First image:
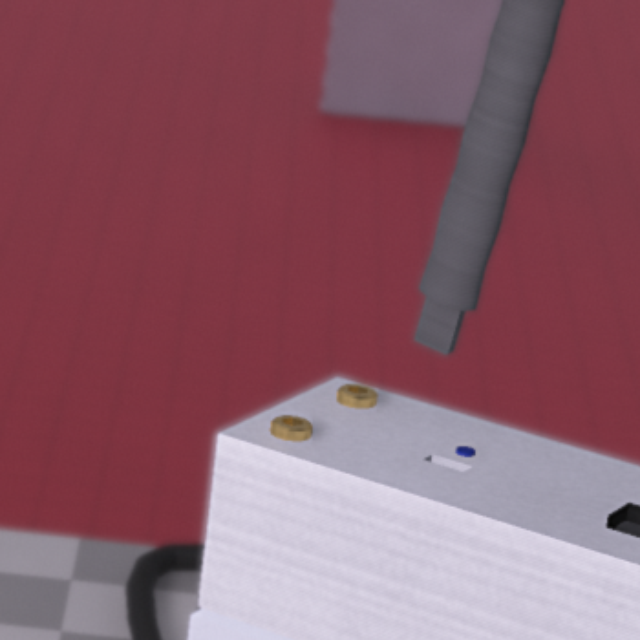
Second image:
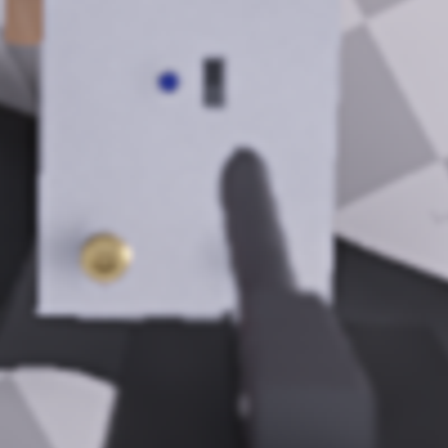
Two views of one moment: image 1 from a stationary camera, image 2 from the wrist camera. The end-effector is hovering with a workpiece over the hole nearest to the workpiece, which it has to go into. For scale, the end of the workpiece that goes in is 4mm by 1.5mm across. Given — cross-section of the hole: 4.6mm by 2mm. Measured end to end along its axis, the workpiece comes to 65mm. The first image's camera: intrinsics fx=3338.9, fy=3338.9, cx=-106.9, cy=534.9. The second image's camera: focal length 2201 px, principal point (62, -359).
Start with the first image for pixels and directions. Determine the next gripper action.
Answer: Tilt the workpiece's tail end 8° left and 4° away from the camera, pivoting on its tip. Move the workpiece 3 mm right. Then push it straight in.
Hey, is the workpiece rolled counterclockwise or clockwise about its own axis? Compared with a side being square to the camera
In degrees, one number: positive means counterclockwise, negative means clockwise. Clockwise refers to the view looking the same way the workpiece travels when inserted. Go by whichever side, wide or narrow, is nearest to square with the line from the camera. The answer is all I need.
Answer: -23
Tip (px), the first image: (433, 346)
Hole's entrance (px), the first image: (447, 462)
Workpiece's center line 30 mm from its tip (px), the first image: (514, 68)
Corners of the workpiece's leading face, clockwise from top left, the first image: (412, 340), (419, 337), (454, 353), (447, 356)
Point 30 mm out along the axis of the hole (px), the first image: (487, 179)
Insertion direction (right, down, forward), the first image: [-0.07, 0.92, 0.39]
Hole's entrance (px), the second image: (214, 82)
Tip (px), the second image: (240, 170)
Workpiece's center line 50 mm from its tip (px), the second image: (289, 400)
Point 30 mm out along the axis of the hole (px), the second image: (228, 237)
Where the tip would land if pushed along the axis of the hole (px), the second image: (234, 111)
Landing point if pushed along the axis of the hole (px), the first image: (417, 460)
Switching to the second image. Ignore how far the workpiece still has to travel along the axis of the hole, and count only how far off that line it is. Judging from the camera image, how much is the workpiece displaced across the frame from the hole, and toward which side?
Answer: 1 mm toward the right
